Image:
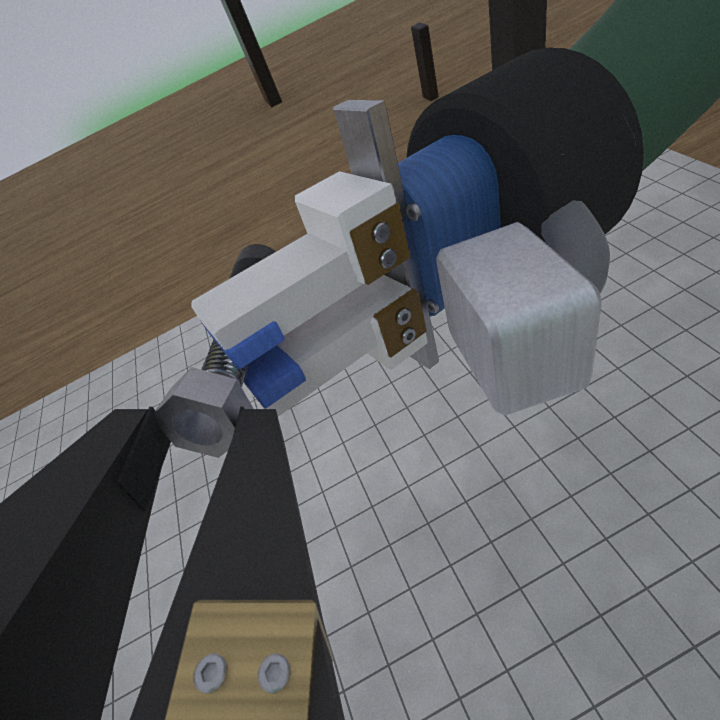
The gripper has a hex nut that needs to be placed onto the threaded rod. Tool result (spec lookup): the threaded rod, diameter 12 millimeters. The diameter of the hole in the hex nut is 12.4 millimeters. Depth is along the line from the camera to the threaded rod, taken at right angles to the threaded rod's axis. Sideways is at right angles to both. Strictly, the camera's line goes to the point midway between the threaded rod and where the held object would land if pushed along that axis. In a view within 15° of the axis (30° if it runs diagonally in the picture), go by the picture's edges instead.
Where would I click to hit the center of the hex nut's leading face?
[213, 399]
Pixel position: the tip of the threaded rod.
[219, 385]
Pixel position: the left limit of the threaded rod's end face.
[197, 379]
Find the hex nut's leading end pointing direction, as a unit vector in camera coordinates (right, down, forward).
[0.11, -0.62, 0.77]
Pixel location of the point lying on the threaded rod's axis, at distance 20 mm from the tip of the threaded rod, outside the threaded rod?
[198, 446]
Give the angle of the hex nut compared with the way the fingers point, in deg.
10 degrees
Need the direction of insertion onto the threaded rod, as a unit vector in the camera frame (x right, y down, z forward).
[0.00, -0.69, 0.73]
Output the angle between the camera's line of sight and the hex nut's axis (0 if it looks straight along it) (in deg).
50 degrees
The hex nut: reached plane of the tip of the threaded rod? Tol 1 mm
No
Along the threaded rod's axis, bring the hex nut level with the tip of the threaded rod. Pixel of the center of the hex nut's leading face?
[219, 381]
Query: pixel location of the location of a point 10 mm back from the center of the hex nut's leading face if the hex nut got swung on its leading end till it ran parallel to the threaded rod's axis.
[202, 430]
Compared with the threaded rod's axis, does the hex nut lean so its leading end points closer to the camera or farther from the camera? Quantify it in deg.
Farther, 1 degree
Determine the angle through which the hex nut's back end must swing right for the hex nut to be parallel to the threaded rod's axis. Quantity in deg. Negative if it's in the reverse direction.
8
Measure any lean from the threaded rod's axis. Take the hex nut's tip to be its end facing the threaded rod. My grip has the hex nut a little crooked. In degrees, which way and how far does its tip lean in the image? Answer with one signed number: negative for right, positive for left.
-8°
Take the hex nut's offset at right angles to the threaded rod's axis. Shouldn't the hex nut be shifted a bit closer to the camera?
No
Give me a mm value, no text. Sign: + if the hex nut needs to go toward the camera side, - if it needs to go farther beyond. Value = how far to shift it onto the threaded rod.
-1.8
